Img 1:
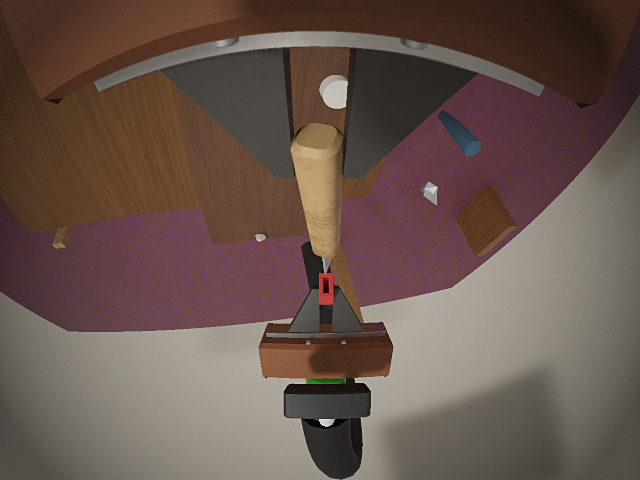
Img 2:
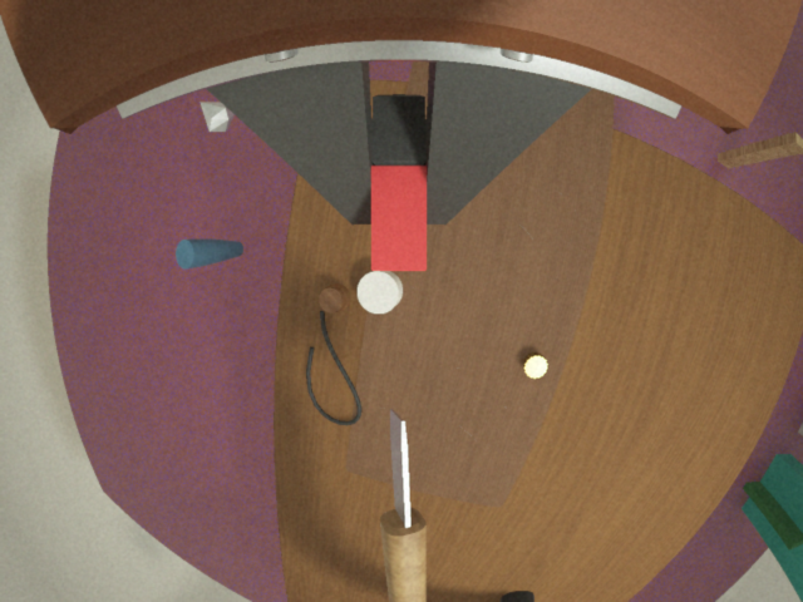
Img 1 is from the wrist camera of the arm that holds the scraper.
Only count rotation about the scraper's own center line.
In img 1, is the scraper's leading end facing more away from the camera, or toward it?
away

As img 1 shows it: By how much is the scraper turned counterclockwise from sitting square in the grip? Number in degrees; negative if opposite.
-19

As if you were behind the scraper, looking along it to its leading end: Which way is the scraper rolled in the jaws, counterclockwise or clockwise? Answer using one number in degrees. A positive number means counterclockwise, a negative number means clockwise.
-19

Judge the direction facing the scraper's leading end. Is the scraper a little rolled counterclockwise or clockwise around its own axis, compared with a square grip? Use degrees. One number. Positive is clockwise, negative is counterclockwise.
-19

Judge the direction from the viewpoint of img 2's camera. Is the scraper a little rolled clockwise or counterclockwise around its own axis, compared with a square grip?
counterclockwise
